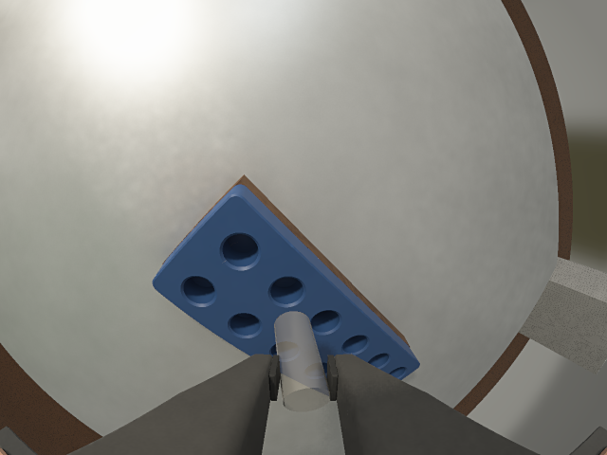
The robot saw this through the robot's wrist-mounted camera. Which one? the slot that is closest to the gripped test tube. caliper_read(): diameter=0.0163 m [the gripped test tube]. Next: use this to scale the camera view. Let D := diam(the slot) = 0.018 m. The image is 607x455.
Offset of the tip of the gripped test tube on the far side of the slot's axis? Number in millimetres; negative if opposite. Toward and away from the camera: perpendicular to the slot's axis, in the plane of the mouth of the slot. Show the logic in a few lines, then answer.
Tip at (292, 323), slot at (287, 292)
Gap along the axis ≈ 25.3 mm
Pushed straight in, it lands at (286, 292)
Its miss has a component of 0.0 px further from the camera
Scale that way ≈ 1.51 px/mm
Offset = 0.0 / 1.51 = 0.0 mm
=> 0.0

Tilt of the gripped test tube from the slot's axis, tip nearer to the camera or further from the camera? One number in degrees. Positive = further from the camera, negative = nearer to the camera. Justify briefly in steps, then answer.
If it were straight, the gripped test tube would be seen about 42° from end-on
It's seen about 42° from end-on
Its rear end leans 42 - 42 = 0°
=> 0

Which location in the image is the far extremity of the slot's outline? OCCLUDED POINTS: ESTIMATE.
(289, 305)

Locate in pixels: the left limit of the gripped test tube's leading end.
(276, 326)

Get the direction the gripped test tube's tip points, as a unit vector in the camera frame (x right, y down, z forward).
[-0.16, -0.33, 0.93]

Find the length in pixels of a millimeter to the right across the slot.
1.9

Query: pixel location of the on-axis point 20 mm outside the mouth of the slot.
(291, 316)
